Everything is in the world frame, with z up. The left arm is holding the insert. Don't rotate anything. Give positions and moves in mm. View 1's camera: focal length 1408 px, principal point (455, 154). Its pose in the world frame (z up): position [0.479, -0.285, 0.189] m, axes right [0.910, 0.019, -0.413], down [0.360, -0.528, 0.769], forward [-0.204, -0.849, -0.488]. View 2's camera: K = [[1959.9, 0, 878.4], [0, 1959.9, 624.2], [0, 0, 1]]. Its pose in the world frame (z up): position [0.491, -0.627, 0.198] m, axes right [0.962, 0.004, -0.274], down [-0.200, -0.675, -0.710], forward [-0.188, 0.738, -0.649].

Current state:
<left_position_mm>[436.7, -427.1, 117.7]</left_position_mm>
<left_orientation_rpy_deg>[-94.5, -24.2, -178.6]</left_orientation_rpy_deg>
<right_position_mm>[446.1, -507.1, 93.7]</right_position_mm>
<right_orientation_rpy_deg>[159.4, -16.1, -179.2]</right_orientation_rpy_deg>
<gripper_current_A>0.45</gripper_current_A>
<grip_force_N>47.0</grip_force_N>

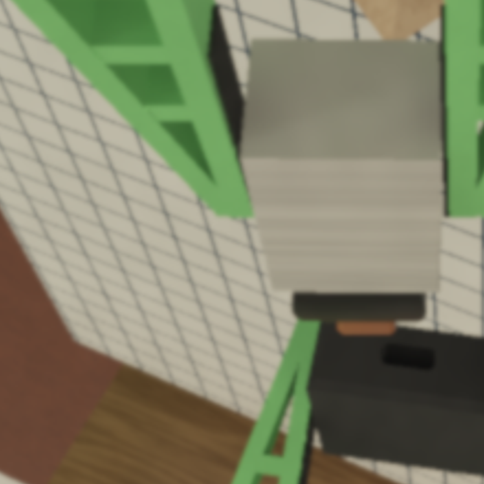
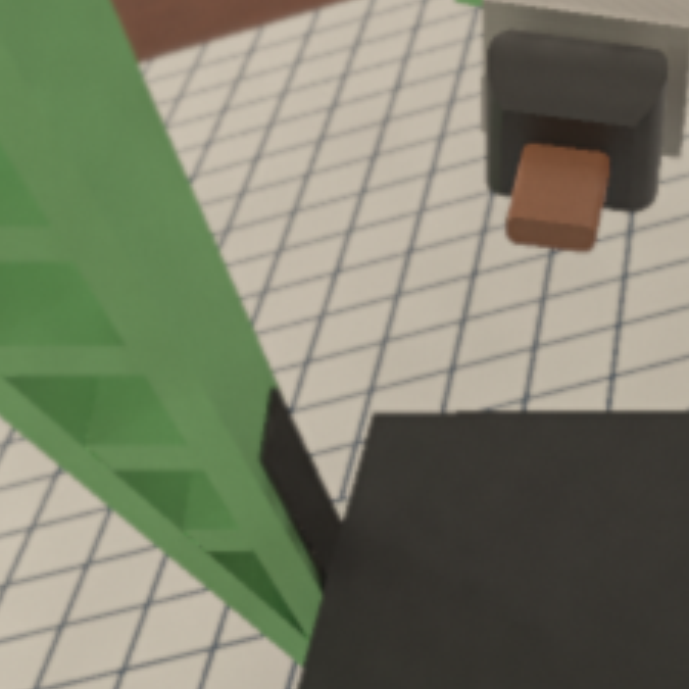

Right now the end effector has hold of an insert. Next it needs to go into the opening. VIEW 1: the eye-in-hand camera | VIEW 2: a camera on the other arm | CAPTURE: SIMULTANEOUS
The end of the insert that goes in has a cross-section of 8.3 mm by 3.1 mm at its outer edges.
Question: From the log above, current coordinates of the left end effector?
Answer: [436.7, -427.1, 117.7]

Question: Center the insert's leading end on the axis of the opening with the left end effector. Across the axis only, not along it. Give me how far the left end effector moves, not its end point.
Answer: [2.5, 0.3, -6.9]
